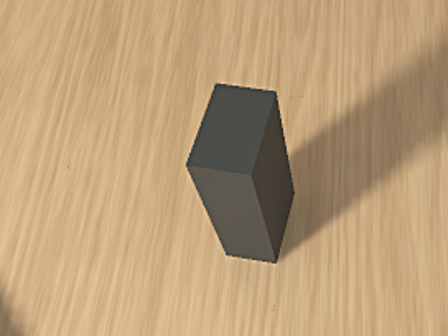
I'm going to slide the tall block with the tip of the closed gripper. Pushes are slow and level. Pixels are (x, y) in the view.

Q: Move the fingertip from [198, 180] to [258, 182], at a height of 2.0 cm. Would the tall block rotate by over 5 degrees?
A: Yes
